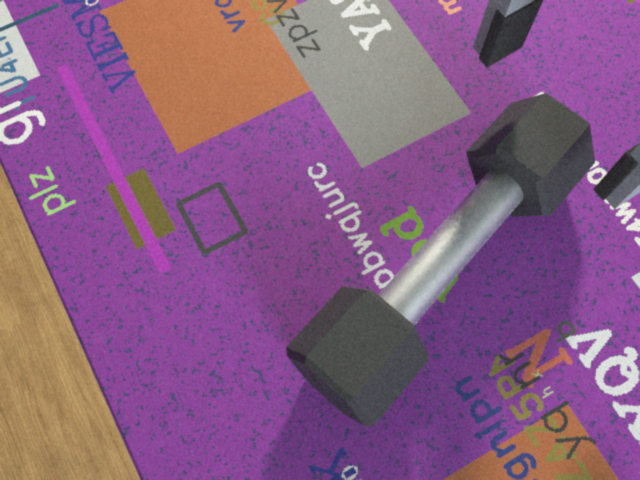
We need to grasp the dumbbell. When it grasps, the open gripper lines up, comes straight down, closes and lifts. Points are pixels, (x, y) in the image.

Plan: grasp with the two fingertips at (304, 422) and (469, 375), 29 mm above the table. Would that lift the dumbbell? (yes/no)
no
